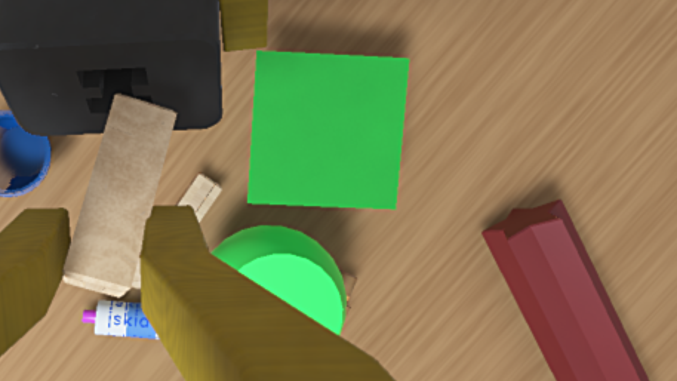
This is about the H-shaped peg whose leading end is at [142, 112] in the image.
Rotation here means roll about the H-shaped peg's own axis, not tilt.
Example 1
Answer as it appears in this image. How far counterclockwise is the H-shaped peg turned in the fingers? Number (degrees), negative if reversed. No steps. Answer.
-12
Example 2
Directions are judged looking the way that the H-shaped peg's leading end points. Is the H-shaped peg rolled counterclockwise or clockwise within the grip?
clockwise
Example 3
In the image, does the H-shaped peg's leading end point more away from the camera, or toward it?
away
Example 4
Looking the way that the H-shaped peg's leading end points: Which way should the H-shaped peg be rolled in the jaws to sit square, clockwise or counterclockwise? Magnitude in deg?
counterclockwise, 12°
